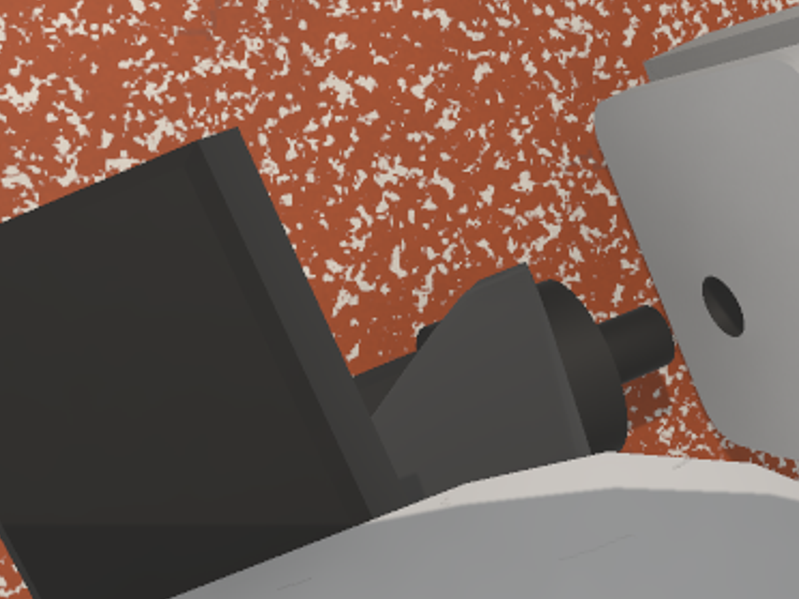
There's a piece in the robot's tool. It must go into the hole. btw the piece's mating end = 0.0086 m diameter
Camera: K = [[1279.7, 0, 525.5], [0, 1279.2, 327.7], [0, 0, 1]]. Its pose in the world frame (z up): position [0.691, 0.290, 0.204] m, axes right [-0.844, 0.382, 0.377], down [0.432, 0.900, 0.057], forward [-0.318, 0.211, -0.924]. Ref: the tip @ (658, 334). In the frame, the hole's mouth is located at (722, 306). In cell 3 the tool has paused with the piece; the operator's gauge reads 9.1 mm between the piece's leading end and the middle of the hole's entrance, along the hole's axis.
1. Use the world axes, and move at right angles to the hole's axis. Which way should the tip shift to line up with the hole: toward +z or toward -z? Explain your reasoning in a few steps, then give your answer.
Move toward the bottom of the picture ≈ 0.9 mm, along [0.00, 0.96, 0.28]
Move away from the viewer ≈ -2.4 mm, along [0.00, 0.28, -0.96]
z: 0.9 × 0.28 + -2.4 × -0.96 = 2.6 mm
=> +z
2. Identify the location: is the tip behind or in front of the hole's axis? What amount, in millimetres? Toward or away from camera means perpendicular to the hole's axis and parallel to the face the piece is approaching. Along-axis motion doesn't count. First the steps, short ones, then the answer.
Tip at (658, 334), hole at (722, 306)
Gap along the axis ≈ 9.1 mm
Pushed straight in, it lands at (712, 305)
Its miss has a component of 8.1 px away from the viewer
Scale that way ≈ 3.34 px/mm
Offset = 8.1 / 3.34 = 2.4 mm
=> 2.4 mm behind
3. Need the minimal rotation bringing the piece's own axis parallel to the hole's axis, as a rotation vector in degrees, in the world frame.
[0, -1, 5]
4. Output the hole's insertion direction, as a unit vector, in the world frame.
[-1.00, 0.00, 0.00]
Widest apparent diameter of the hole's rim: 68 px
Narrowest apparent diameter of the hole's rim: 31 px
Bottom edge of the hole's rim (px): (739, 336)
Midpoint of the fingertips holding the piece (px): (545, 372)
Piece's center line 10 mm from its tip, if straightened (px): (596, 367)
